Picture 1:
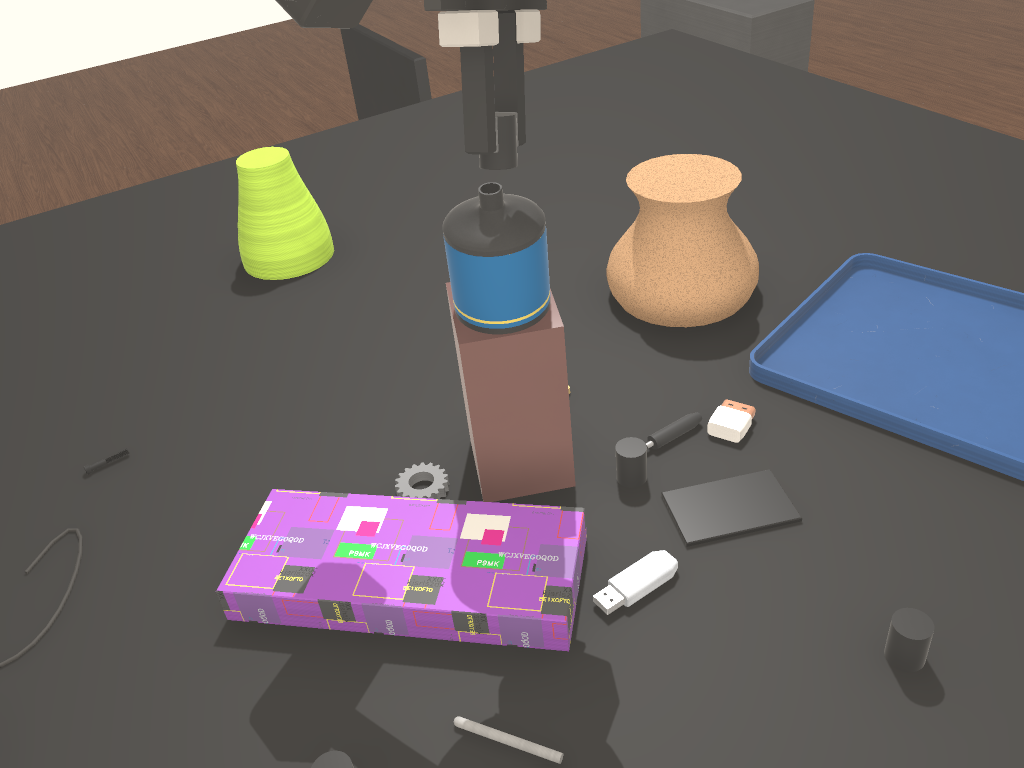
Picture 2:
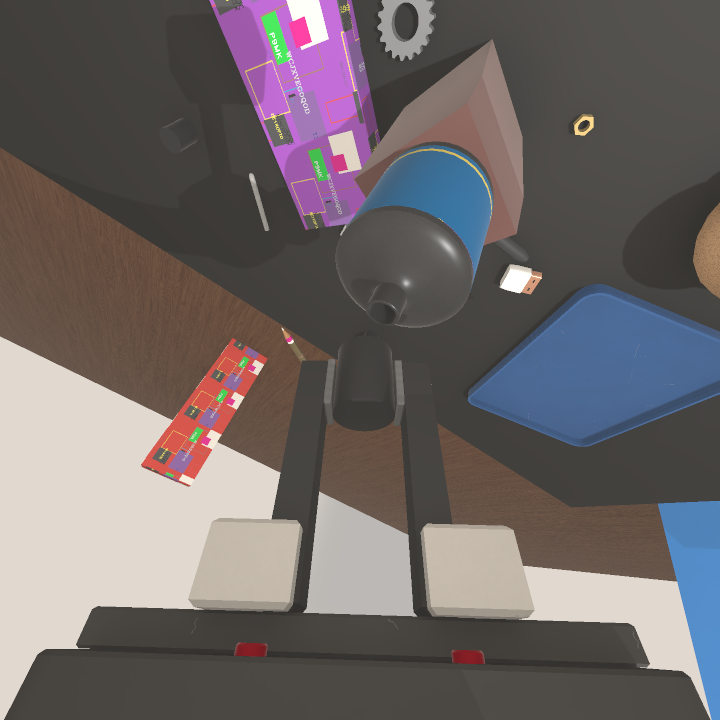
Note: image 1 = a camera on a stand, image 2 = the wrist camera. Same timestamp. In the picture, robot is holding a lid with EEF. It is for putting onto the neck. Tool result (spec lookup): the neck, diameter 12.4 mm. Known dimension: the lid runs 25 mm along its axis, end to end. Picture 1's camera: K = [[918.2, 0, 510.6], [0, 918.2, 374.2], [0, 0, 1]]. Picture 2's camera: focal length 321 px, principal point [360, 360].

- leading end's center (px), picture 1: [498, 167]
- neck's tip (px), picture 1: [490, 188]
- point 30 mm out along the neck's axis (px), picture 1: [484, 133]
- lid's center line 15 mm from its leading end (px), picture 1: [497, 135]
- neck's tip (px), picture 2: [382, 313]
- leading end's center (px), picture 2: [365, 354]
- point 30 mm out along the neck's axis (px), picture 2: [349, 383]
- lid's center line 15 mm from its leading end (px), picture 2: [364, 389]
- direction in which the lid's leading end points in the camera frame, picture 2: [0.03, -0.75, 0.66]
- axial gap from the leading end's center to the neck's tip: 13.8 mm
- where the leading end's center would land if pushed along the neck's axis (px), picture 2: [378, 325]
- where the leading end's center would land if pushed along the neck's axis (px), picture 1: [501, 191]
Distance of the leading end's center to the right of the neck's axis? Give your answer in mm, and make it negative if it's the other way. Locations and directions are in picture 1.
5.2
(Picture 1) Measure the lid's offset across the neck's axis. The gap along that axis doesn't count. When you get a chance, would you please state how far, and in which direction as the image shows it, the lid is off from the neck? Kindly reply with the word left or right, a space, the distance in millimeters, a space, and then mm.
right 5.2 mm
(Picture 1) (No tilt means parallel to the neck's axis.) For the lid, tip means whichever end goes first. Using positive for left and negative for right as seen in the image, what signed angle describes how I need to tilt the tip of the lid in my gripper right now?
-4°
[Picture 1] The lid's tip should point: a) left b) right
b
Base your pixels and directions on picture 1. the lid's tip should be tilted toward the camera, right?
no
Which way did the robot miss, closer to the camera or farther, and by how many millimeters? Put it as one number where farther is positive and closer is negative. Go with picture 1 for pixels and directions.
-4.5 mm
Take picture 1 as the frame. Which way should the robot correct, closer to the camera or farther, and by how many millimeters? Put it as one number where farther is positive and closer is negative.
+4.5 mm
